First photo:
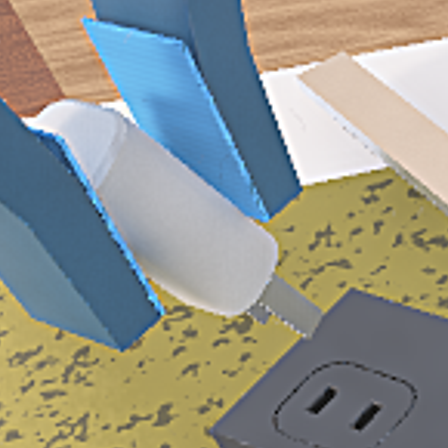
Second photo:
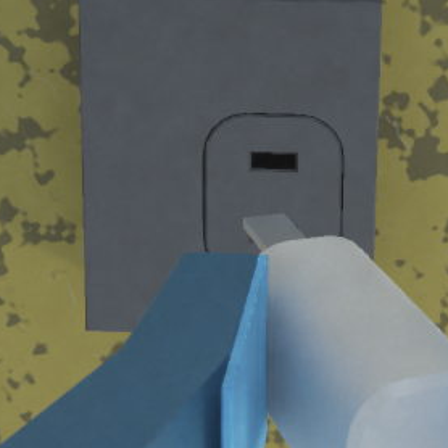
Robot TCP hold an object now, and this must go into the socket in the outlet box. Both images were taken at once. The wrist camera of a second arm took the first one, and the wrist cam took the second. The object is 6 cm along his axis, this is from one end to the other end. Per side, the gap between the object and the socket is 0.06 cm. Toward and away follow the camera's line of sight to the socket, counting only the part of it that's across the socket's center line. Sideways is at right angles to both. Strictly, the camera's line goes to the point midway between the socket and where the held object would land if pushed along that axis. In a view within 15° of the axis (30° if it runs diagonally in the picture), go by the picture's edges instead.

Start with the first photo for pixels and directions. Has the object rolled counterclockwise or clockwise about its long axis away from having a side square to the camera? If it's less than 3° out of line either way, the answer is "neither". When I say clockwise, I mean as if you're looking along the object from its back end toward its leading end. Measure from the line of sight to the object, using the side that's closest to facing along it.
counterclockwise
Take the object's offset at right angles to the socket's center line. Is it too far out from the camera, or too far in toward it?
Too far out from the camera, 0.9 mm.
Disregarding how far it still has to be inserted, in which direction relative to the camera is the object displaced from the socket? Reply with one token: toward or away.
away
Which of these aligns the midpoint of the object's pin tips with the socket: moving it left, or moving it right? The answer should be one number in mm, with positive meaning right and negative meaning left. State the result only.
1.0
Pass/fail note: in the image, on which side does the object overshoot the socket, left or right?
Left
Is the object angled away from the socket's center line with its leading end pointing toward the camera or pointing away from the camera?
away
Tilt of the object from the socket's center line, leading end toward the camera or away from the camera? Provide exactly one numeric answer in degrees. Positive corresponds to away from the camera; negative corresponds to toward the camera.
10
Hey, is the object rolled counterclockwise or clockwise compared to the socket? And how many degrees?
0°
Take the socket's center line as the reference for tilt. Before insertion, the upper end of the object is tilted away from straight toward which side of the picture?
Left
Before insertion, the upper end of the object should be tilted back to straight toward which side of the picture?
Right
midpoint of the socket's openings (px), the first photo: (344, 407)
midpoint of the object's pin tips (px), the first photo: (293, 318)
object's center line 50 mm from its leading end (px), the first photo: (109, 180)
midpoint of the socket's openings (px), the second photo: (272, 198)
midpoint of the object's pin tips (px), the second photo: (262, 259)
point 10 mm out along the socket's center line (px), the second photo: (268, 217)
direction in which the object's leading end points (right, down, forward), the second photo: [-0.37, -0.26, 0.89]
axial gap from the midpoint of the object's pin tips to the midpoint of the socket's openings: 25.5 mm
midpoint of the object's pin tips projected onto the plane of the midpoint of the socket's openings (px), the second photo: (275, 205)
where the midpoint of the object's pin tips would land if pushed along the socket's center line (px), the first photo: (339, 407)
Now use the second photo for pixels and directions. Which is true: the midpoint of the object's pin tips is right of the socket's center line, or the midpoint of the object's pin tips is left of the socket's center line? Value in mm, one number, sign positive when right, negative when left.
0.6
